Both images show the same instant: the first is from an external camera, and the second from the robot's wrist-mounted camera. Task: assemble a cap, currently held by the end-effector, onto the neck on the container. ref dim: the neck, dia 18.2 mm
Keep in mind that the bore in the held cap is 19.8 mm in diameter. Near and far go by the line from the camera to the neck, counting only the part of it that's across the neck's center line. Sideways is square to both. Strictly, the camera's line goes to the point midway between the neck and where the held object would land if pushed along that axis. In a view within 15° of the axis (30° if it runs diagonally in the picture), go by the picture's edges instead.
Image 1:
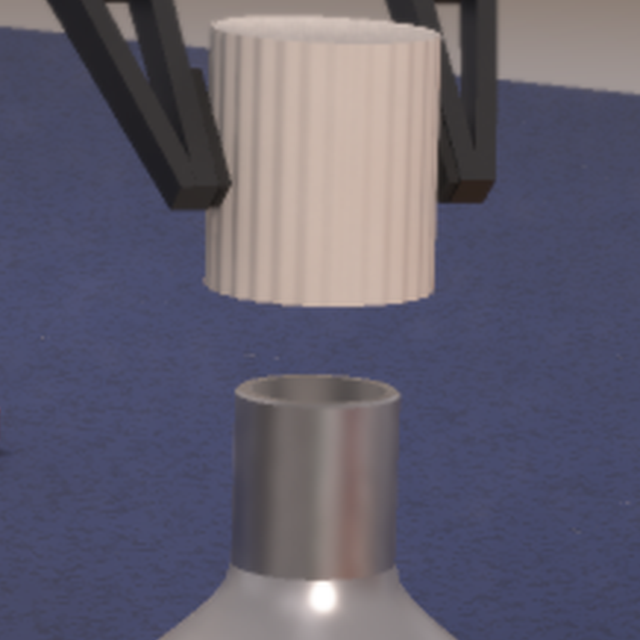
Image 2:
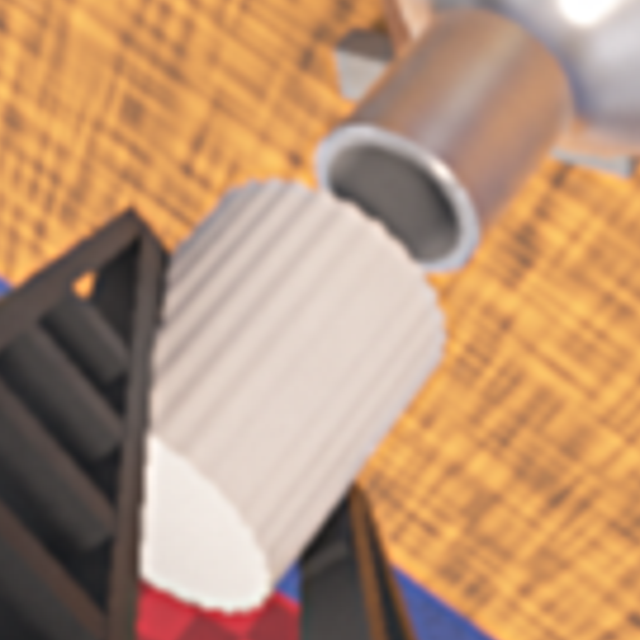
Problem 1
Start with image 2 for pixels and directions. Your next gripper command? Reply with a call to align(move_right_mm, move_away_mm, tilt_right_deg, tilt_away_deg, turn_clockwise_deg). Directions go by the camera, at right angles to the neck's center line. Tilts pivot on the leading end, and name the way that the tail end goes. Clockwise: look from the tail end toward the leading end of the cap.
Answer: align(0.1, 0.0, 0, 0, 0)
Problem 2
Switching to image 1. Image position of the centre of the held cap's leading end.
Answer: (319, 286)
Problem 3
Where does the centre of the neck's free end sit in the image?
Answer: (318, 389)
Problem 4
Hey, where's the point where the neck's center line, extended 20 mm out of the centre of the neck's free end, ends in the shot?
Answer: (322, 213)
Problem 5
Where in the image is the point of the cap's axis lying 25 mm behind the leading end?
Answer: (325, 64)
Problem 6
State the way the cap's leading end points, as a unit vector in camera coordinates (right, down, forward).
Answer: [-0.07, 0.98, 0.19]
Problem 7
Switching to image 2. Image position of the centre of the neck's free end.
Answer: (393, 204)
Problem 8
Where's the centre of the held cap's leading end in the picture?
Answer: (327, 283)
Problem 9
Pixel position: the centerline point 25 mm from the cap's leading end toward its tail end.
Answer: (170, 476)
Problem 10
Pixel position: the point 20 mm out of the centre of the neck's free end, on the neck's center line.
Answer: (279, 345)
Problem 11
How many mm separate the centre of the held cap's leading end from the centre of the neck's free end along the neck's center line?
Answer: 11.7 mm
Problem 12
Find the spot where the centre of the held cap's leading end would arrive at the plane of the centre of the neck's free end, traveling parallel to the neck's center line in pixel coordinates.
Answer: (392, 203)
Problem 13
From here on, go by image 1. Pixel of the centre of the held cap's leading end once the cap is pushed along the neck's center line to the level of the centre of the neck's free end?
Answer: (317, 389)
